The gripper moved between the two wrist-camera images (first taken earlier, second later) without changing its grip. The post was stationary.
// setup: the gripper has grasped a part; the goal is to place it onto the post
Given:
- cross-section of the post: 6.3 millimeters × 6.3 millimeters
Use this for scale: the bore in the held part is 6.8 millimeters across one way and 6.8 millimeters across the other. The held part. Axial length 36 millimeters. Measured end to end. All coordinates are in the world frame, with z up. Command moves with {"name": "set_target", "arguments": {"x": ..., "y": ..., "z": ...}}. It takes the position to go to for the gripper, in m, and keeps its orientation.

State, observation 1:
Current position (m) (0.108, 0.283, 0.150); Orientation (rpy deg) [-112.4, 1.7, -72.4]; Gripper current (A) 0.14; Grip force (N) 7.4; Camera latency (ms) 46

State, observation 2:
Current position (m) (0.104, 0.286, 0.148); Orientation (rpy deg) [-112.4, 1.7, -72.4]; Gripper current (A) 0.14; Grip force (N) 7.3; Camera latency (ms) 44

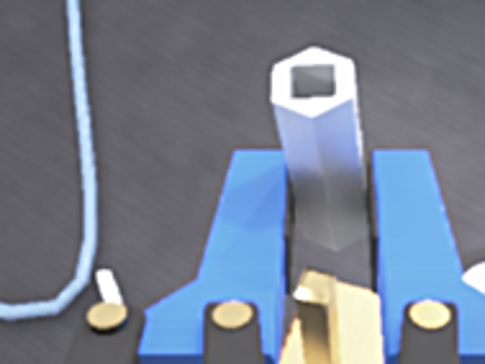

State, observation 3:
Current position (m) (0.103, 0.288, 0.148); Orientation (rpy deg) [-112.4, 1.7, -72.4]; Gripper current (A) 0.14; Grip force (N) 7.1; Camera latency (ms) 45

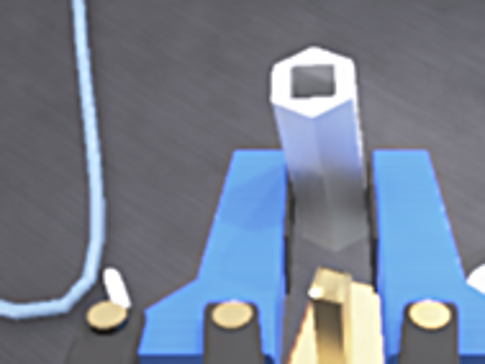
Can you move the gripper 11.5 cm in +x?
{"name": "set_target", "arguments": {"x": 0.218, "y": 0.288, "z": 0.148}}
